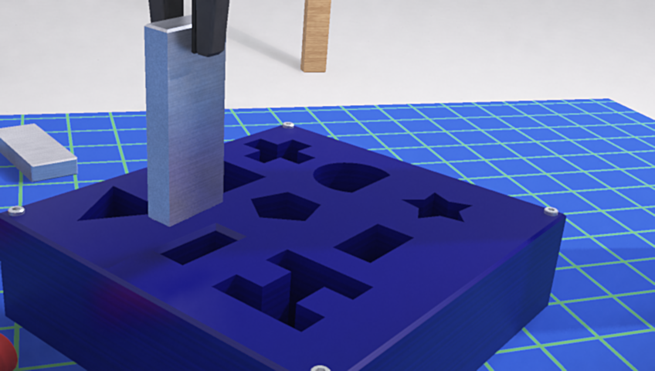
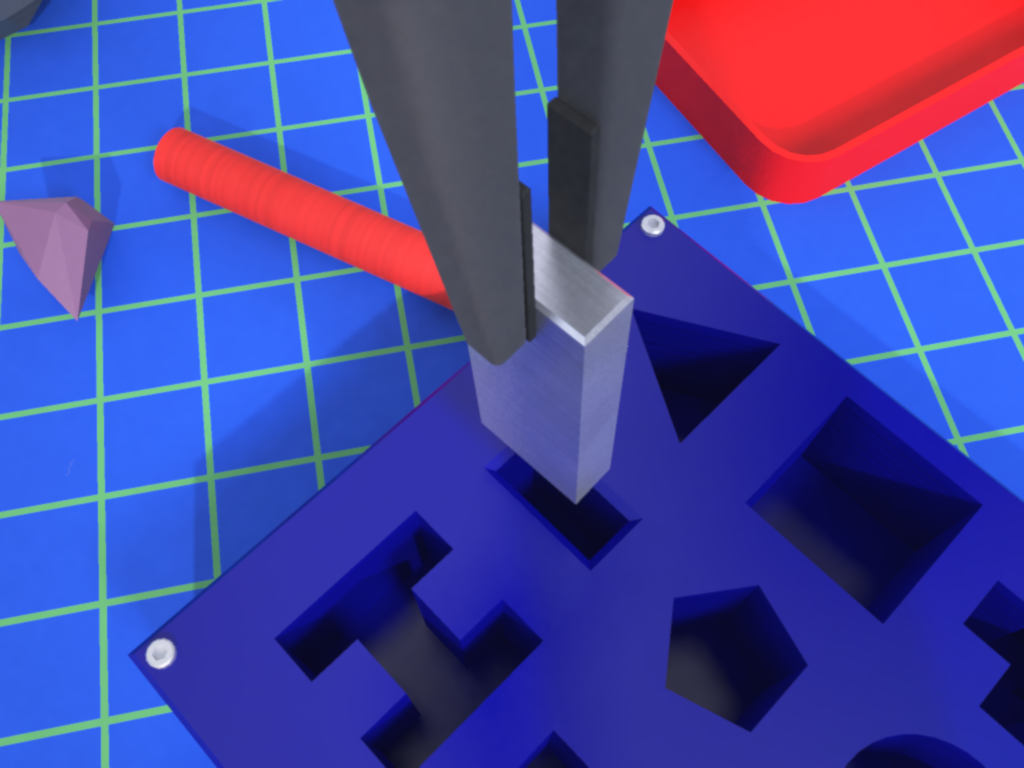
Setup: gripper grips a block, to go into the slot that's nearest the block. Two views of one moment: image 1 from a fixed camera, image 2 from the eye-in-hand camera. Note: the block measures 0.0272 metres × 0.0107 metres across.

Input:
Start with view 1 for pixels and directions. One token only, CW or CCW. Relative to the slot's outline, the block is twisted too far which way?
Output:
CCW
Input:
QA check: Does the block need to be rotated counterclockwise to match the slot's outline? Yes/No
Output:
No
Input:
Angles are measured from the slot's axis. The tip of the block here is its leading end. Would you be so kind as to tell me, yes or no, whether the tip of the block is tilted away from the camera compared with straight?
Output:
Yes
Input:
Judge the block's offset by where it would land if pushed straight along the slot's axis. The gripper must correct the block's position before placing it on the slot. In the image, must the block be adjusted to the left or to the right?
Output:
To the right
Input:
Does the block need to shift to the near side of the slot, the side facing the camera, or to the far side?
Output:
far
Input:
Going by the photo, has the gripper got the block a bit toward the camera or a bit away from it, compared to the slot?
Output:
A bit toward the camera, 4.4 mm.
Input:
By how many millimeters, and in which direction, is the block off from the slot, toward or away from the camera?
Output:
4.4 mm toward the camera
